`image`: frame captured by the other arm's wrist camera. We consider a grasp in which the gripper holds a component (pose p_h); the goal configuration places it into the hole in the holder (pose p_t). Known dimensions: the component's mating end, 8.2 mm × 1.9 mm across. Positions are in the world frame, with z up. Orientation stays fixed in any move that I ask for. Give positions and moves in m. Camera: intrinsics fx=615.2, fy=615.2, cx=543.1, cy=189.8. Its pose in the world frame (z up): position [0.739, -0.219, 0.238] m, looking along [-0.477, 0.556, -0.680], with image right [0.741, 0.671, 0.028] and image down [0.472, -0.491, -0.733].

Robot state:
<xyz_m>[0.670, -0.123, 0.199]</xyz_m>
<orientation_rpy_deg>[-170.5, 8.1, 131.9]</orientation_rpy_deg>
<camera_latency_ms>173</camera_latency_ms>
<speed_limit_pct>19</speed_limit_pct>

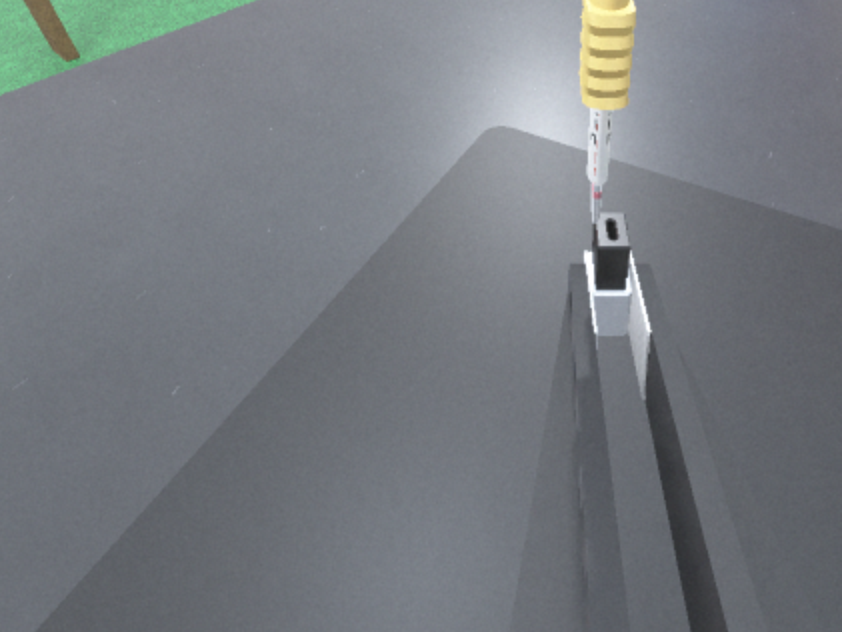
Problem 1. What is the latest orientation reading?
[-170.5, 8.1, 131.9]

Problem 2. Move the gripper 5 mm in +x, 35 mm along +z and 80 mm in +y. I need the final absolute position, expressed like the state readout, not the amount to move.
[0.675, -0.043, 0.234]
